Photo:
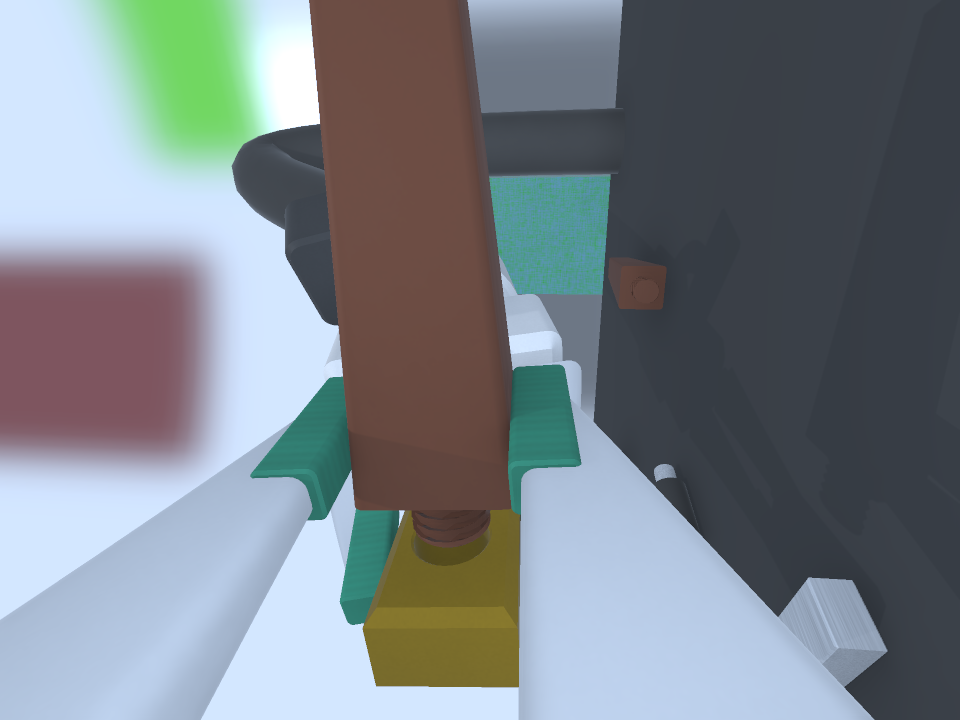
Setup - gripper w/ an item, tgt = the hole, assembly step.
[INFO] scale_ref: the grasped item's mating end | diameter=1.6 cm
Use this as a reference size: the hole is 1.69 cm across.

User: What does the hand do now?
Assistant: Shift the item 1 mm left and 7 mm to the far side. Then guide it straight in.
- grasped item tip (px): x=452, y=521
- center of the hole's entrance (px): x=451, y=535
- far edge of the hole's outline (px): x=448, y=511
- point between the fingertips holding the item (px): x=445, y=391
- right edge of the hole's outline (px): x=488, y=528
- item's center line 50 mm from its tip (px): x=426, y=276
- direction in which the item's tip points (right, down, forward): [0.07, 0.94, 0.34]
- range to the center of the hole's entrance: 11.6 cm
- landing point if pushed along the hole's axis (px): x=457, y=557
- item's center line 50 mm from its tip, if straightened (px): x=418, y=276
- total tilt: 1.5°
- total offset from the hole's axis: 7 mm
